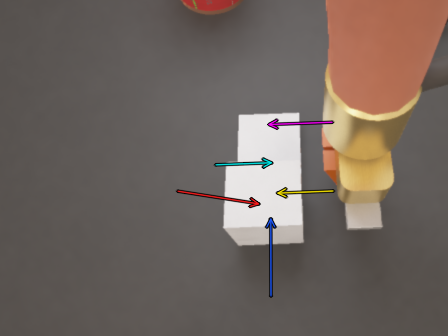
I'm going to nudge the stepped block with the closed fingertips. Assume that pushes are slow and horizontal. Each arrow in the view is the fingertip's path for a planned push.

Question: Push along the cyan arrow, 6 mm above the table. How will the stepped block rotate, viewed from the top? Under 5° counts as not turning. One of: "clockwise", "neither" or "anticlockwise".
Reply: clockwise
